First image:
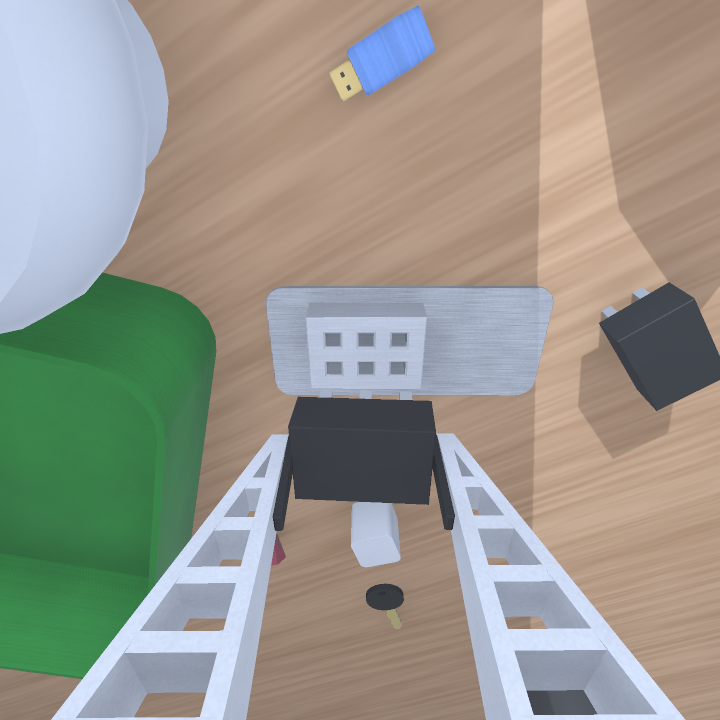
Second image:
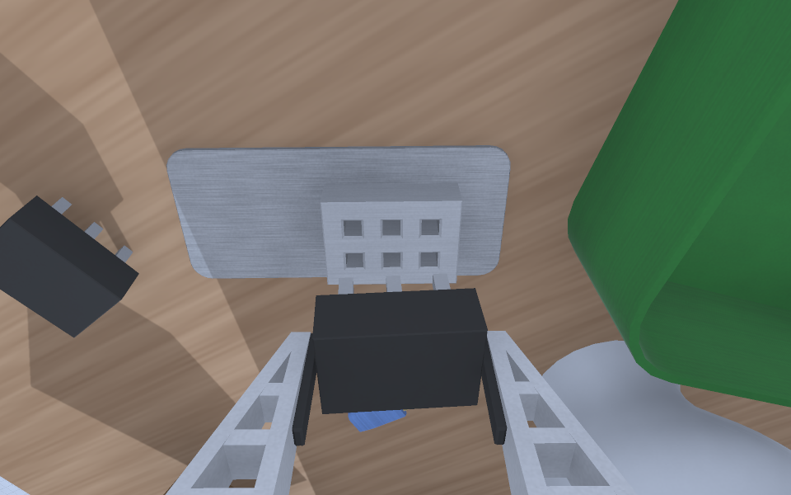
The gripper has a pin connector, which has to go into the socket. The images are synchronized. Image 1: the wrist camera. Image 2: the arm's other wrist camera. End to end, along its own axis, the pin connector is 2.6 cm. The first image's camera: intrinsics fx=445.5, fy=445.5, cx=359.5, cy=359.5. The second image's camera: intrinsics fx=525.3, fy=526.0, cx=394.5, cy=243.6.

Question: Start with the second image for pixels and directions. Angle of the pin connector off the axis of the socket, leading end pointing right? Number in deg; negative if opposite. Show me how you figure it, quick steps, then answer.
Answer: Leading end at [393, 298]
20 mm back along its center line: [398, 355]
If it were straight, that would be at [394, 352]
The difference has a component of 4.5 px right
At about 4.31 px/mm, that's 4.5 / 4.31 = 1.0 mm
Its rear end leans asin(1.0 / 20) = 3° that way, so its leading end points left
So: -3

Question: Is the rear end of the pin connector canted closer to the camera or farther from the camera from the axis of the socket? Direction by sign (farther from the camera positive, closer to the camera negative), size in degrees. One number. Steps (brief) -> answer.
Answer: If it were straight, the pin connector would be seen about 38° from end-on
It's seen about 41° from end-on
Its rear end leans 41 - 38 = 3° farther from the camera, so its leading end points closer to the camera
So: 3

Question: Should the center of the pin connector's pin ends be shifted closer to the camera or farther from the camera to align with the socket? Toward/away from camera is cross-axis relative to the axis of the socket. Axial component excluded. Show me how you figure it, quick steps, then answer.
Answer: The second image: leading end at [393, 298], socket at [391, 245]
The first image: leading end at [366, 411], socket at [366, 355]
Let g be the gap along the axis, d the offset away from the second image's camera, and s the offset to the right in the second image
s ≈ 0.1 mm
In the second image it looks 14.0 mm out along the axis: 0.54 g + 0.84 d = 14.0
In the first image it looks 17.5 mm out along the axis: 0.51 g - 0.86 d = 17.5
Solving: g = 30.0 mm, d = -2.6 mm
So: farther

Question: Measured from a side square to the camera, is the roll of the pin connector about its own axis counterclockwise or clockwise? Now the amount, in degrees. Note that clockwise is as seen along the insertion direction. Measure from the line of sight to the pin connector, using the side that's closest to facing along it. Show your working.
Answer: Across its leading end, its midline runs from [340, 301] to [445, 296]
Square to the camera, that would run from [341, 304] to [445, 293]
So it's rolled about 4° clockwise
So: 4° clockwise

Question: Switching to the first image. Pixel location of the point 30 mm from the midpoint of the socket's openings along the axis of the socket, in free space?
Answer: [366, 404]

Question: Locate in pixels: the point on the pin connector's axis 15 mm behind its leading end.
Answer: [363, 441]

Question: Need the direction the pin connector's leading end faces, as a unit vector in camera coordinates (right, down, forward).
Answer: [0.06, -0.48, 0.88]

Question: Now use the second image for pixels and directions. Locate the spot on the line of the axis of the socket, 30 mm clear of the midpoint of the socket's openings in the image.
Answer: [392, 306]

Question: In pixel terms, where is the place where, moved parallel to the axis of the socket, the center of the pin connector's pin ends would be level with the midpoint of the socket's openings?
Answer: [392, 238]

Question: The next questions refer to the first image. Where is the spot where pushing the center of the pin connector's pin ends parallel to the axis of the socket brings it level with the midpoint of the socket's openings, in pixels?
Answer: [365, 361]

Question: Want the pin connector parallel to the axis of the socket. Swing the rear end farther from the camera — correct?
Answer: yes

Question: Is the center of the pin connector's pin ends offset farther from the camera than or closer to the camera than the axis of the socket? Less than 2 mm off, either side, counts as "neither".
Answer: farther

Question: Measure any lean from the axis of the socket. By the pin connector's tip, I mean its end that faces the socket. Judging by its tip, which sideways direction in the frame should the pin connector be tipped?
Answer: Left

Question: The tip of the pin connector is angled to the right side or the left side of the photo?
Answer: It is angled to the right side.
